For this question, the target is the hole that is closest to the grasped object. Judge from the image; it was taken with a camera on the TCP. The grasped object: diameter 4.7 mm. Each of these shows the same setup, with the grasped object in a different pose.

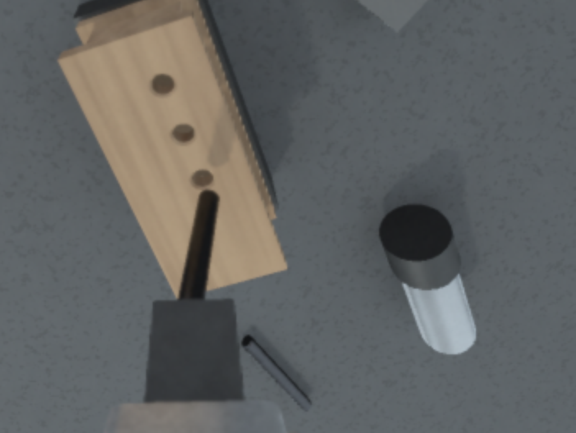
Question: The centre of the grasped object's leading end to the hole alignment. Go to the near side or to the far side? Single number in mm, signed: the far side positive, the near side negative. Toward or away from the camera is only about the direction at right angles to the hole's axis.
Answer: -0.1

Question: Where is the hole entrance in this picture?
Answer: (202, 179)

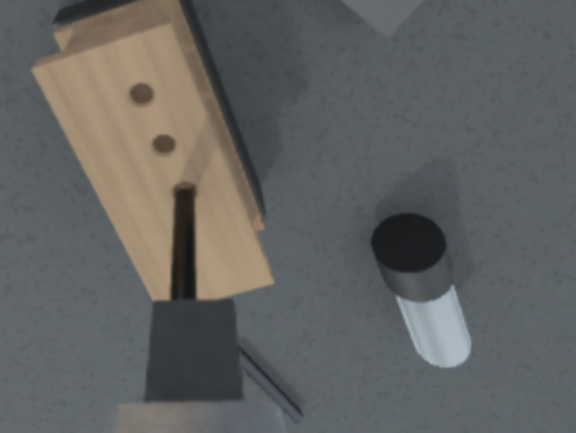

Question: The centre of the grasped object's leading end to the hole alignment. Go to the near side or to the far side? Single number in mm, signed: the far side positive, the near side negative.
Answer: 0.0

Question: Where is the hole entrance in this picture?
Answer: (184, 192)

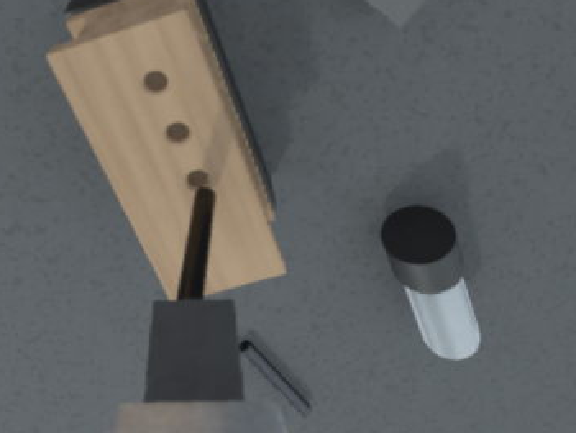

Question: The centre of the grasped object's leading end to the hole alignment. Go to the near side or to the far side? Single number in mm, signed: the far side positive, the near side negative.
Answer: -2.1

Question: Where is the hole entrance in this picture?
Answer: (198, 180)

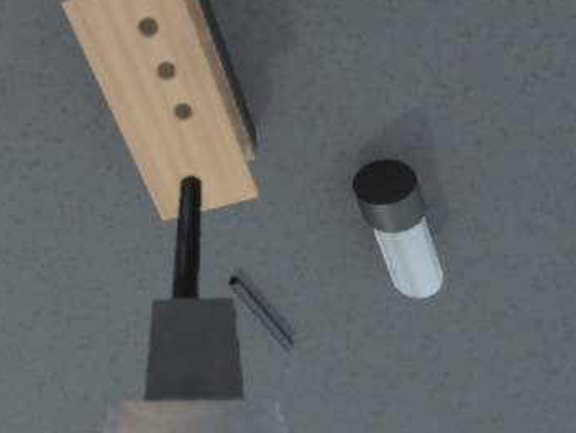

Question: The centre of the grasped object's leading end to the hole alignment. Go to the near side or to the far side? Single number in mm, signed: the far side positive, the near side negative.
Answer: 0.5

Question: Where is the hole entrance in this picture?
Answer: (183, 112)
